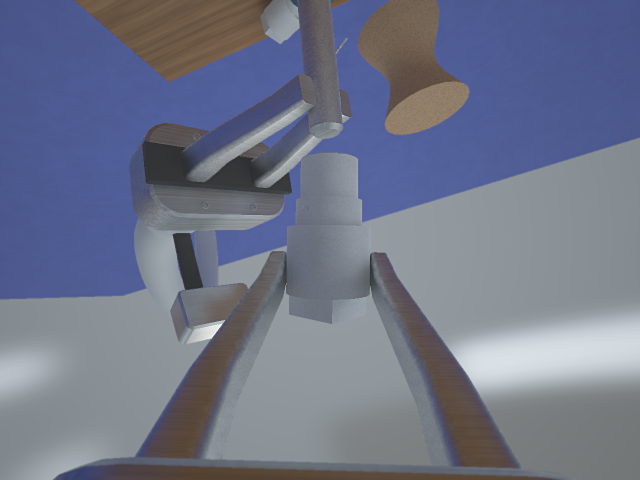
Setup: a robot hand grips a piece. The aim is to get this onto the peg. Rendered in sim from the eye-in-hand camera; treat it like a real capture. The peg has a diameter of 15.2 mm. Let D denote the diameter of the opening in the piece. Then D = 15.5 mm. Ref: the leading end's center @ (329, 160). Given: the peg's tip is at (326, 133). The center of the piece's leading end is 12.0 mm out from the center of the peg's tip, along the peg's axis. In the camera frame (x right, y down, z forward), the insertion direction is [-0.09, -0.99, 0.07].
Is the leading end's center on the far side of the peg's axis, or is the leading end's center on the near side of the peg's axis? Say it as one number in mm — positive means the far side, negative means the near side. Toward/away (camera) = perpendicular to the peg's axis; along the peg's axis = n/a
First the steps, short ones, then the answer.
Leading end at (329, 160), peg at (326, 133)
Gap along the axis ≈ 12.0 mm
Pushed straight on, it lands at (326, 133)
Its miss has a component of 0.0 px to the near side
Scale that way ≈ 0.86 px/mm
Offset = 0.0 / 0.86 = 0.0 mm
Final answer: 0.0
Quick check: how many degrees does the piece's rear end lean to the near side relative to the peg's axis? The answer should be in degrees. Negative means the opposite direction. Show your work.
If it were straight, the piece would be seen about 73° from end-on
It's seen about 76° from end-on
Its rear end leans 76 - 73 = 3° to the far side, so its leading end points to the near side
Final answer: -3
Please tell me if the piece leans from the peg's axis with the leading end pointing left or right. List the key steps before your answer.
Leading end at (329, 160)
50 mm back along its center line: (328, 273)
If it were straight, that would be at (340, 272)
The difference has a component of 12.5 px left
At about 2.29 px/mm, that's 12.5 / 2.29 = 5.5 mm
Its rear end leans asin(5.5 / 50) = 6° that way, so its leading end points right
Final answer: right
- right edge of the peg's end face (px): (339, 132)
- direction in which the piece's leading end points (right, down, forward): [0.01, -1.00, 0.01]
